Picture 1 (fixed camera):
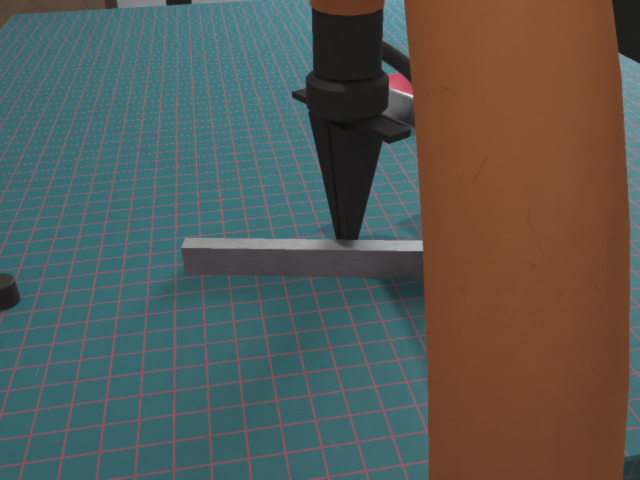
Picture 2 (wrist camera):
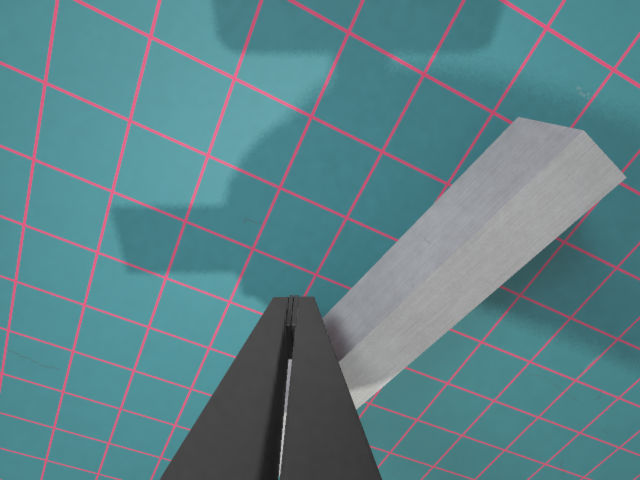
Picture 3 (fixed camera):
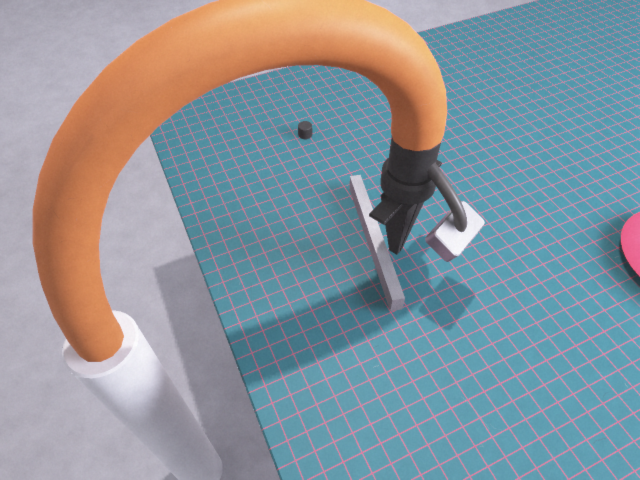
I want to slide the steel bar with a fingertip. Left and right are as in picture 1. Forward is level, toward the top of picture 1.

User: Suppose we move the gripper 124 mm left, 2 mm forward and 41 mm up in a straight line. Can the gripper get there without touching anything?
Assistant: Yes
